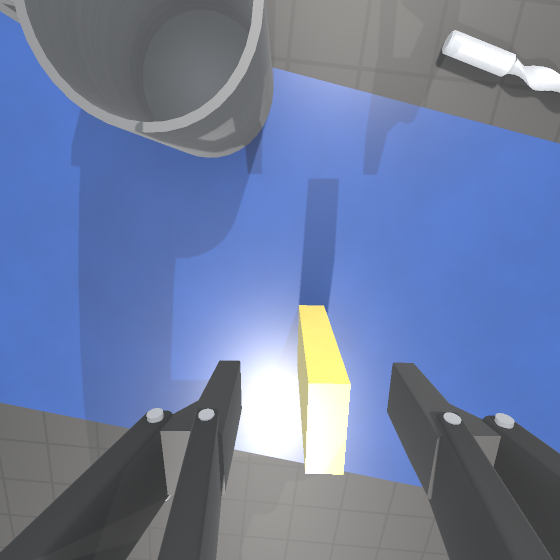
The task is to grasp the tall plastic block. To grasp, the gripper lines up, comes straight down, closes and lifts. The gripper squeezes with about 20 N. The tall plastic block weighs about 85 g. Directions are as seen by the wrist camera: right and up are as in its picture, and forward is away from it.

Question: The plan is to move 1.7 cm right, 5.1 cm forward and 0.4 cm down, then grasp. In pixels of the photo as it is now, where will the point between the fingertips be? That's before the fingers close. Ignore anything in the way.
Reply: (334, 363)

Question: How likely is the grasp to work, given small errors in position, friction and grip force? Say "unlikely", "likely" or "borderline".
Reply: likely

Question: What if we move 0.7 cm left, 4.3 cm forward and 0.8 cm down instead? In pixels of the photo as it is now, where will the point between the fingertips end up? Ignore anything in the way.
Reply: (294, 374)
